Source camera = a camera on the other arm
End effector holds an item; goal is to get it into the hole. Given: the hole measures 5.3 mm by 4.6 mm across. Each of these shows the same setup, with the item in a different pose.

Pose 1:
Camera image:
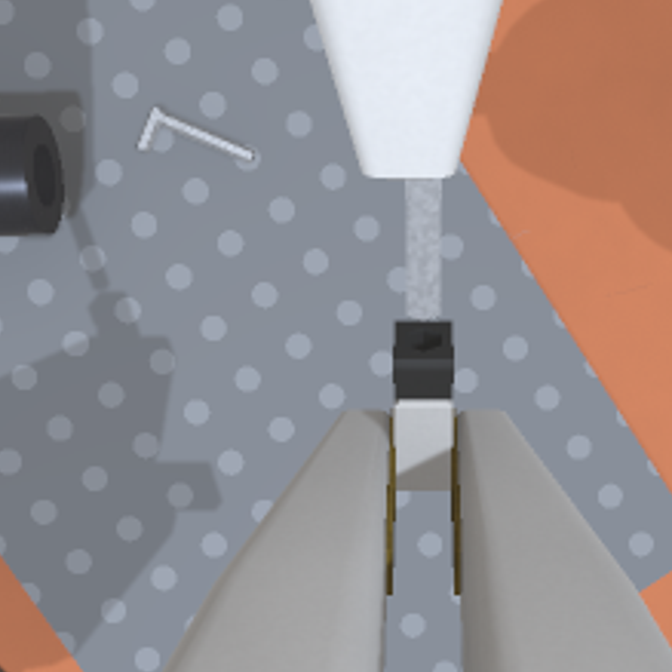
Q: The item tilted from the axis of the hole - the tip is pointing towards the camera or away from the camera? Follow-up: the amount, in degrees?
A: 0 degrees
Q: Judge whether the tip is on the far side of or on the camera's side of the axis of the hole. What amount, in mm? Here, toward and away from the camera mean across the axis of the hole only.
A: 0.0 mm
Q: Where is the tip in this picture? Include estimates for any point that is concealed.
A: (423, 312)
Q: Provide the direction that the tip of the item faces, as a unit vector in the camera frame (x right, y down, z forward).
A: [0.00, 0.79, 0.61]
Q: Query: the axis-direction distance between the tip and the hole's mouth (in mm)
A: 4.1 mm

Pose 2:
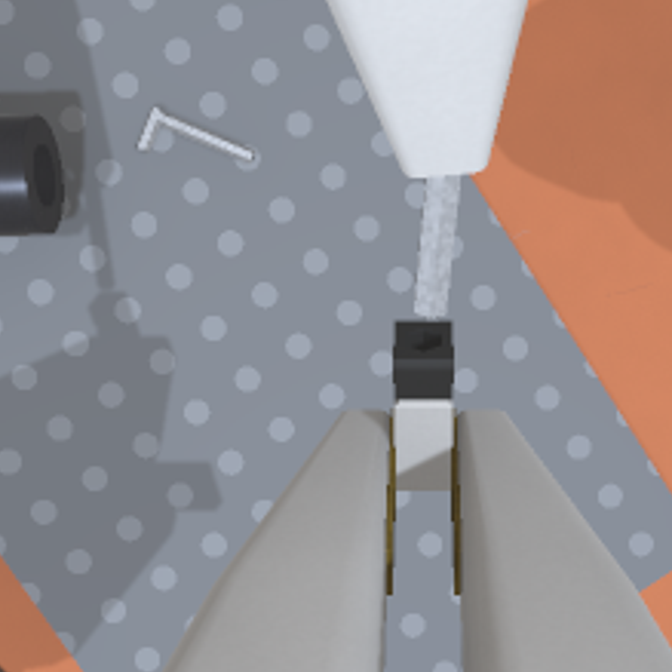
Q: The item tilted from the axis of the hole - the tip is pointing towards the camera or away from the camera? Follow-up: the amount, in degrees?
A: towards, 10 degrees
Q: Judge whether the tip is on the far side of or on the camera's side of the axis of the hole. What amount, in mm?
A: far side, 1.0 mm
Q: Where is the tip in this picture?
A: (429, 312)
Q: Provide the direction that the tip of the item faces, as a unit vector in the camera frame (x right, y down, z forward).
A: [-0.09, 0.88, 0.46]
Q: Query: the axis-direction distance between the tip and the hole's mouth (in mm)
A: 3.4 mm

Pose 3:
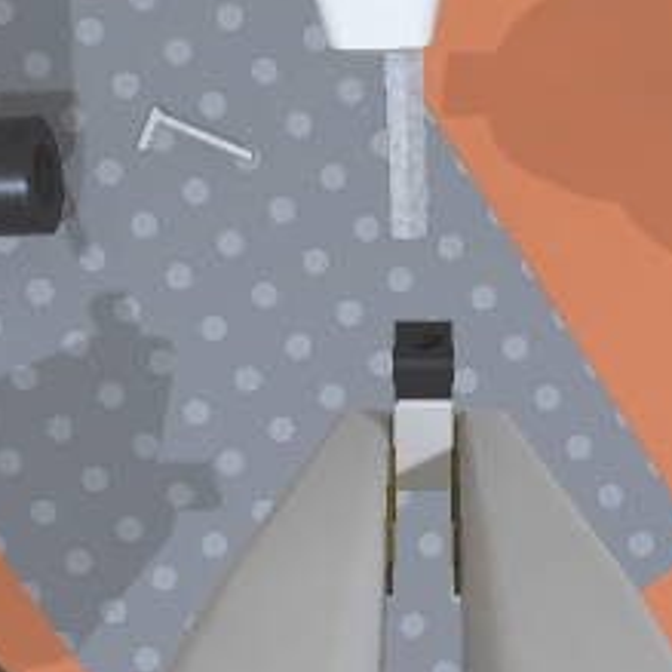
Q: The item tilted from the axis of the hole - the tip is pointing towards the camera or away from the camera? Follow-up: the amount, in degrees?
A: towards, 1 degree
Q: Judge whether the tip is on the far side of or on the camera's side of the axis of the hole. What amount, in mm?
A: far side, 0.2 mm
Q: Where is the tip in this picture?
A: (408, 232)
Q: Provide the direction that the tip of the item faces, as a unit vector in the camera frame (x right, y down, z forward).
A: [0.02, 0.80, 0.60]
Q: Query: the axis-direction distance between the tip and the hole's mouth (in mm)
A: 15.1 mm

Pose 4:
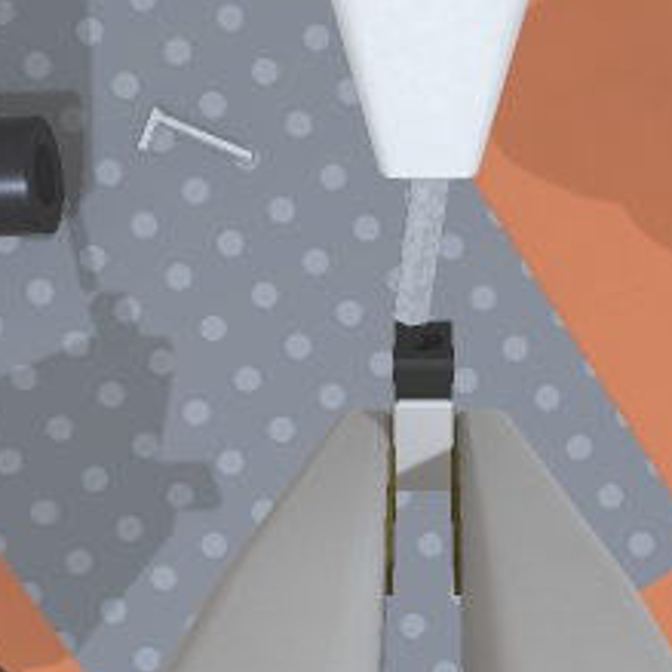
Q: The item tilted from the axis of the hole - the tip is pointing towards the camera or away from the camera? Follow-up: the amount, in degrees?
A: 0 degrees
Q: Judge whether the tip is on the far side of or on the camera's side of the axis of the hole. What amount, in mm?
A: camera's side, 3.3 mm
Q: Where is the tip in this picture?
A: (410, 317)
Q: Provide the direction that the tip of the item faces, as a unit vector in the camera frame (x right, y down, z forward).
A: [-0.12, 0.79, 0.61]
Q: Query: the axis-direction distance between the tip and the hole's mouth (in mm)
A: 5.6 mm

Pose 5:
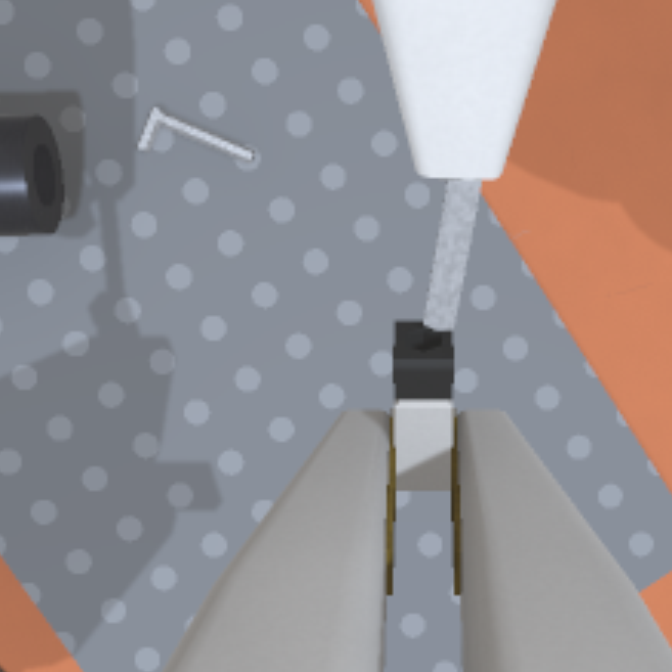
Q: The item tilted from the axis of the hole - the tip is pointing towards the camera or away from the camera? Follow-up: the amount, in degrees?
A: towards, 9 degrees
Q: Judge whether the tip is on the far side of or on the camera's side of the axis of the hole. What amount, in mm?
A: far side, 2.5 mm
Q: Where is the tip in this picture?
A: (438, 324)
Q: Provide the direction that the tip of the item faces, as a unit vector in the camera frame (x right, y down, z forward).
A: [-0.15, 0.86, 0.48]
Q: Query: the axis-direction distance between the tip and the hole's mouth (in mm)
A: 0.6 mm

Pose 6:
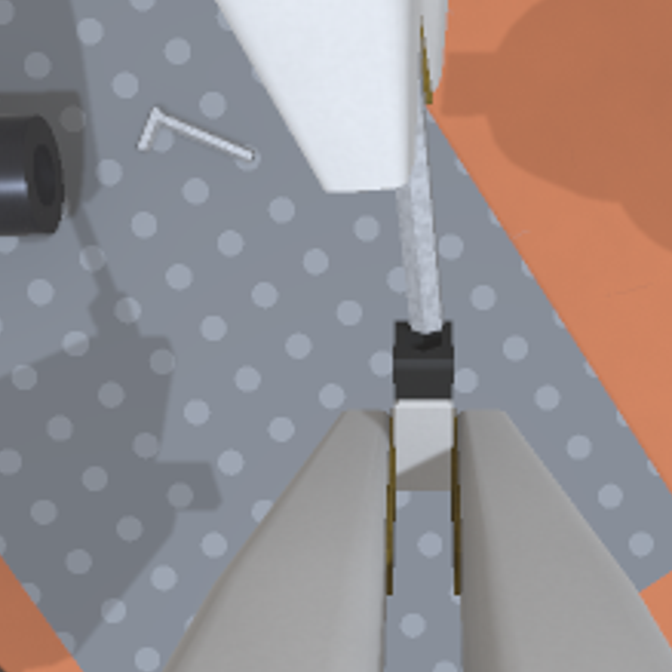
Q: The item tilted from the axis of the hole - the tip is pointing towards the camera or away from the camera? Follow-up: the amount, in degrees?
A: towards, 5 degrees
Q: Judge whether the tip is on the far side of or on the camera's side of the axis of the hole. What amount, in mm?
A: far side, 1.5 mm
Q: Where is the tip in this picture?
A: (427, 326)
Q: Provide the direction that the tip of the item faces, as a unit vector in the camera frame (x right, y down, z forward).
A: [0.09, 0.84, 0.53]
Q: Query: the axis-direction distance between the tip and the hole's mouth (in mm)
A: 1.0 mm

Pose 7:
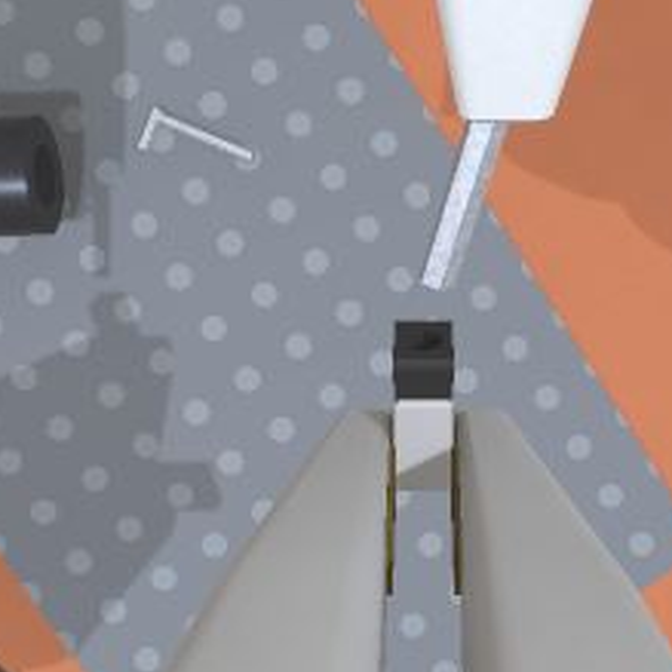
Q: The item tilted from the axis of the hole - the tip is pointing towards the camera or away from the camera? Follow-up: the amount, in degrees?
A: towards, 5 degrees
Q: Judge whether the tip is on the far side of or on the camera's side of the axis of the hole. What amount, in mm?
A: camera's side, 0.1 mm
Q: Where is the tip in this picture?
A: (435, 282)
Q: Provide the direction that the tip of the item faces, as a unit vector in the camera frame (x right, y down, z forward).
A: [-0.27, 0.80, 0.53]
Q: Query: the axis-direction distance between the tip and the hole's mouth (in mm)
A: 8.4 mm

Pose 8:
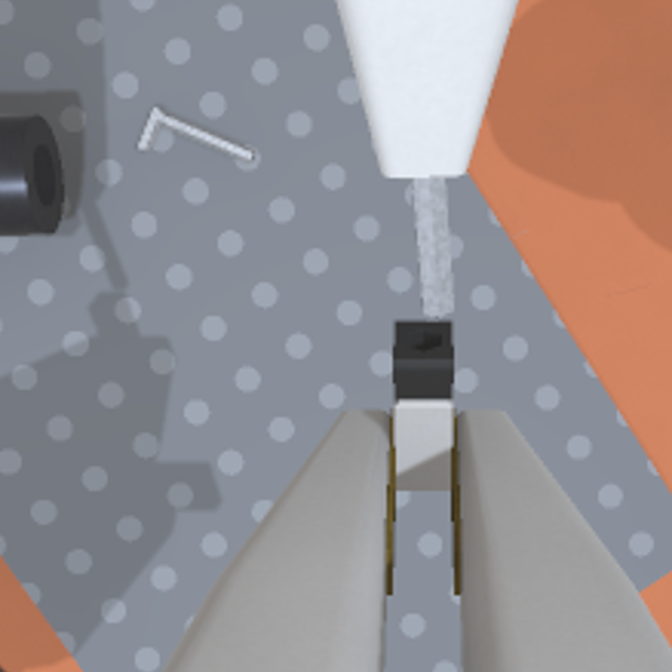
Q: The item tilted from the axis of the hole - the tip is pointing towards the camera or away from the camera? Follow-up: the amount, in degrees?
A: towards, 4 degrees
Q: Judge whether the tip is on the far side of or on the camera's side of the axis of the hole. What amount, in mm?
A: far side, 6.1 mm
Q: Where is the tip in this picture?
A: (438, 310)
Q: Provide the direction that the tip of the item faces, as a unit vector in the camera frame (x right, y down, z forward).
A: [0.08, 0.82, 0.56]
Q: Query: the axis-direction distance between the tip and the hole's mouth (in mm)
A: 0.3 mm
